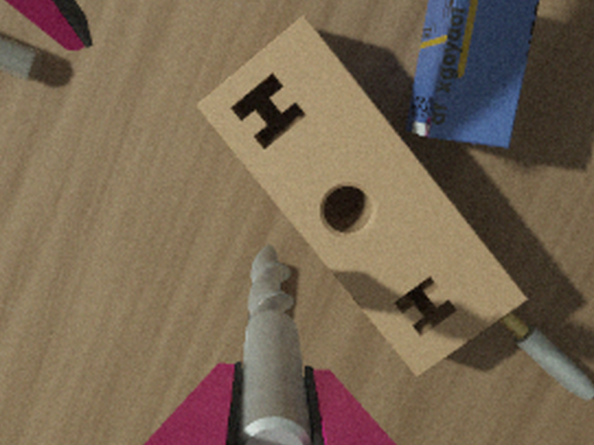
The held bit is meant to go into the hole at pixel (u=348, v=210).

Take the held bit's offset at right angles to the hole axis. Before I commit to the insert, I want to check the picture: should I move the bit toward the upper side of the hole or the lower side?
Move it toward the upper side in the picture.
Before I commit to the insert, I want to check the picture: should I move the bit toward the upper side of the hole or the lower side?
Move it toward the upper side in the picture.
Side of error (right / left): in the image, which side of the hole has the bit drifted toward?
Left
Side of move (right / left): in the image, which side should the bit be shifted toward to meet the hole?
Right
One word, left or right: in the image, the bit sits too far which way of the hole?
left
